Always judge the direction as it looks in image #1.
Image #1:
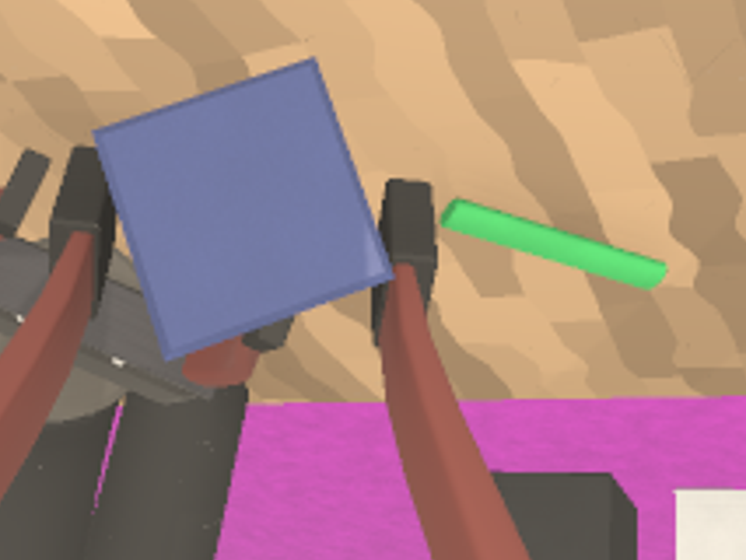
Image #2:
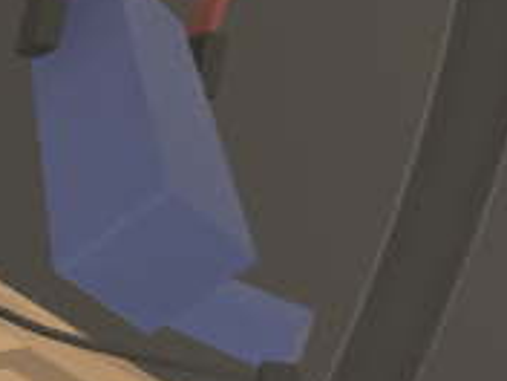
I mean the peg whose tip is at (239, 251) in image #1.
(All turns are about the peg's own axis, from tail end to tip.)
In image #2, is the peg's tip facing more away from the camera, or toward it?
toward

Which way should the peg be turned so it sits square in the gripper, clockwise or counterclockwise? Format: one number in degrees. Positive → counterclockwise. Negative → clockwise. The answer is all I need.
-25
